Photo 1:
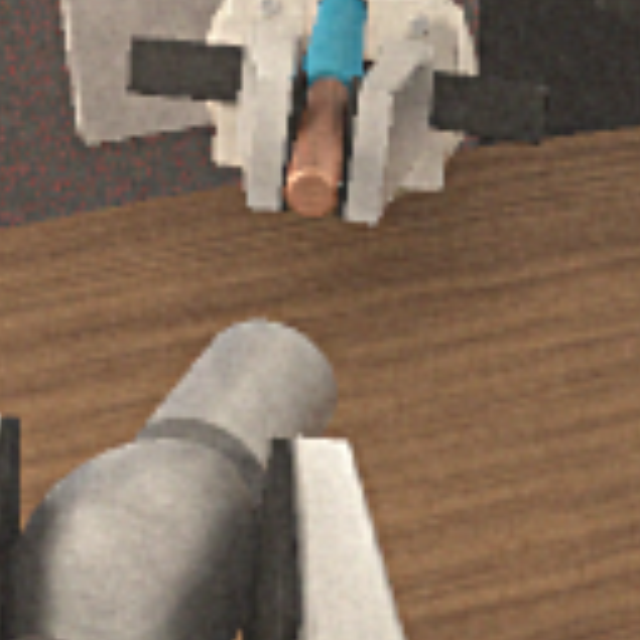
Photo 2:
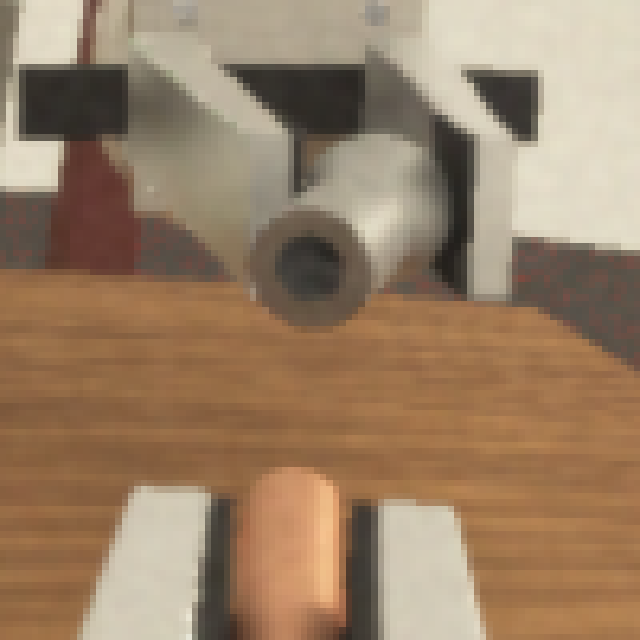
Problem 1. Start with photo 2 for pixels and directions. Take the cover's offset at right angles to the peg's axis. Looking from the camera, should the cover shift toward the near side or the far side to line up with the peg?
Far side
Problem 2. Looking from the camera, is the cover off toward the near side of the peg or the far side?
Near side
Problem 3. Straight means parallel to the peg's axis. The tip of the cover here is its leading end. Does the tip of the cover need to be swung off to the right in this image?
Yes.
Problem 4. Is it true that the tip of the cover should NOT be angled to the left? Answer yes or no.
yes
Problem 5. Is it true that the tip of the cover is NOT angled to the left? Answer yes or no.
no
